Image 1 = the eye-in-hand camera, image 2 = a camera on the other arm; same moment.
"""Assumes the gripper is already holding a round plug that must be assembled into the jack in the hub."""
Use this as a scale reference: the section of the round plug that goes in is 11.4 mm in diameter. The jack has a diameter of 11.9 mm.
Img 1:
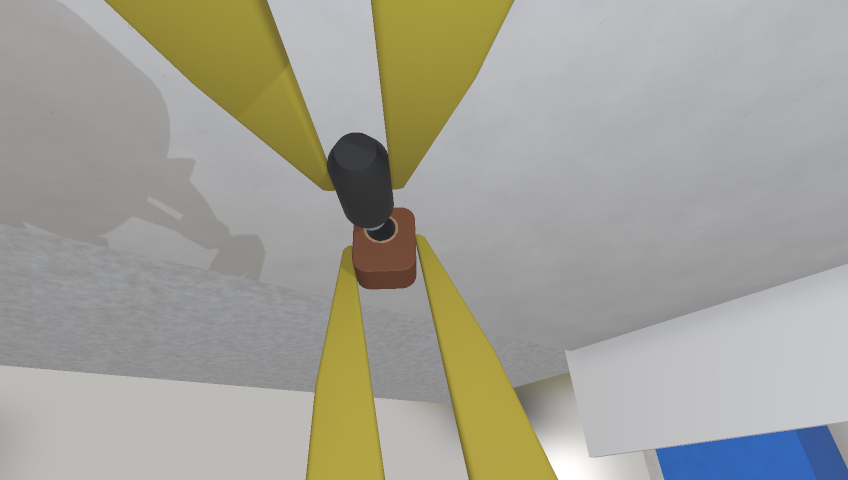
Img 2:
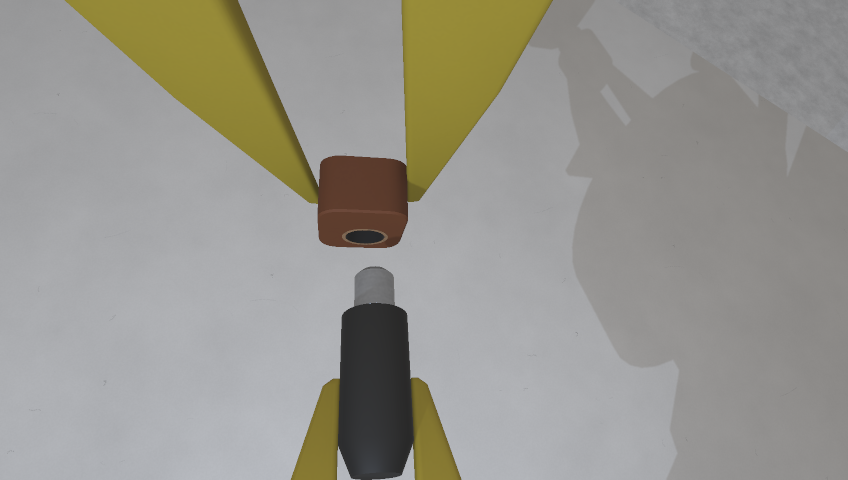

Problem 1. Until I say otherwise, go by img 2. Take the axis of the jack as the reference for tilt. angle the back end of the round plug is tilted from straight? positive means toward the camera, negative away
+13°
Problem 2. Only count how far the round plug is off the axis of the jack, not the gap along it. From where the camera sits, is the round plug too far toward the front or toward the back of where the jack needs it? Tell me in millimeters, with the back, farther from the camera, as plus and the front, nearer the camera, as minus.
-2.6 mm
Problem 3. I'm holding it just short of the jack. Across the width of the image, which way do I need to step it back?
To the left.
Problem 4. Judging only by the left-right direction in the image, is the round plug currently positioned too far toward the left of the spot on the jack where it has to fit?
No
